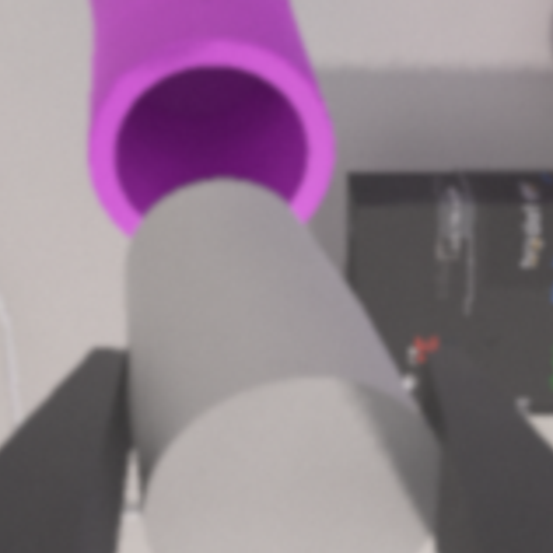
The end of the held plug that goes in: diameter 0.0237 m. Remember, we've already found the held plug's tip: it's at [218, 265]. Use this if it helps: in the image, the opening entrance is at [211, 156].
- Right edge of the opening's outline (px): [308, 142]
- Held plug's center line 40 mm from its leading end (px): [290, 486]
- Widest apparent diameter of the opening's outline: 196 px
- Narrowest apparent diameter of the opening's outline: 178 px
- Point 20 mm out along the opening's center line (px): [222, 229]
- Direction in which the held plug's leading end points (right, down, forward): [-0.18, -0.29, 0.94]
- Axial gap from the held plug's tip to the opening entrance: 27.2 mm
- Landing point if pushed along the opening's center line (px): [204, 160]
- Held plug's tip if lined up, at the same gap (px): [226, 260]
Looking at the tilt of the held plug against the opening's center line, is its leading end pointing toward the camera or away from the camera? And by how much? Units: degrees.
Toward, 1°
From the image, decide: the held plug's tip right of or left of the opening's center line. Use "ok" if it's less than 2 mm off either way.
ok
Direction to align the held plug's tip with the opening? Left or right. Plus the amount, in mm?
Right, 1.0 mm
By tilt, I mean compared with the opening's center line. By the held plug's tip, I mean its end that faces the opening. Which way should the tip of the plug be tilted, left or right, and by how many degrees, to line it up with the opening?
Right, 5 degrees
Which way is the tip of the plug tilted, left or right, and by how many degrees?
Left, 5 degrees
